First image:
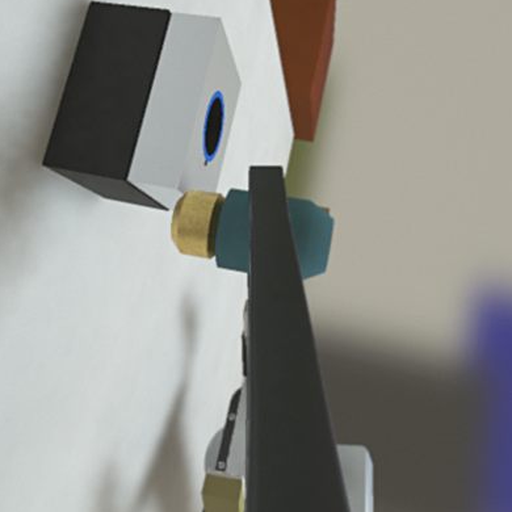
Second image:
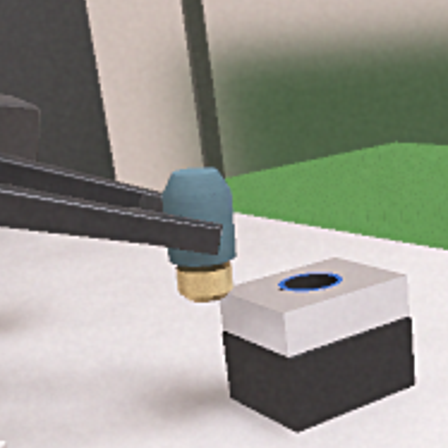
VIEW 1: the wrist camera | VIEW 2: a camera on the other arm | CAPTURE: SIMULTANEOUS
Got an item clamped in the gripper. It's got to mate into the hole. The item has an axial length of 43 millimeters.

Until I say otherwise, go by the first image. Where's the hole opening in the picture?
(214, 126)
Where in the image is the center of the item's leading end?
(178, 219)
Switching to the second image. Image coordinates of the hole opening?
(310, 281)
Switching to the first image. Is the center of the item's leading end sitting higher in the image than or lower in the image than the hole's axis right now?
lower
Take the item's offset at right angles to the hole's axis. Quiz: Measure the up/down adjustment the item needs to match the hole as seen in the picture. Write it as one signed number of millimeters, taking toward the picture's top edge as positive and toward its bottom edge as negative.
+29.7 mm
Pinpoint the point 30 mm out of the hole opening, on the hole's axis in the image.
(305, 141)
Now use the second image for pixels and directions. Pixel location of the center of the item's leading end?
(206, 296)
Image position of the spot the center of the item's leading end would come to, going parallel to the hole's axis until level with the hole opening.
(206, 297)
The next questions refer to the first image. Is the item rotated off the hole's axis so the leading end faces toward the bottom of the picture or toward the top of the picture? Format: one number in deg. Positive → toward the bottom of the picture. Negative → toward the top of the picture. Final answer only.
+1
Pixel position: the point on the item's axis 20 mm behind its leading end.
(246, 231)
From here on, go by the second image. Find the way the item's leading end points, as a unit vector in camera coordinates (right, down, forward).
[0.03, 0.93, 0.36]
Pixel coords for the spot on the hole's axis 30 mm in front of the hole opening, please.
(302, 198)
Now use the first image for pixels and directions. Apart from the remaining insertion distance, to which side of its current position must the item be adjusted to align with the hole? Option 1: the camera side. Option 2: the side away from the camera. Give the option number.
2
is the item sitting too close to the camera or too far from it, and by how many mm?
too close to the camera, 21.9 mm
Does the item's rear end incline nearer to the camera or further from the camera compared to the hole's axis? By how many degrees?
2° further
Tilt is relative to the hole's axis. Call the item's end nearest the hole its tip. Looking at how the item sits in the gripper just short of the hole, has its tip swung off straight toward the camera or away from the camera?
Its tip has swung 2° toward the camera.
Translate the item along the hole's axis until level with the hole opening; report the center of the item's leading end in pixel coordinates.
(176, 219)
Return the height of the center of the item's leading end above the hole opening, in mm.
0.5
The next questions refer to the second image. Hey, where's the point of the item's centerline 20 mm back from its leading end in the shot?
(201, 240)
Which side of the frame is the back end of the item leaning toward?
Right
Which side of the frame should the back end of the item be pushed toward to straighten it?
Left
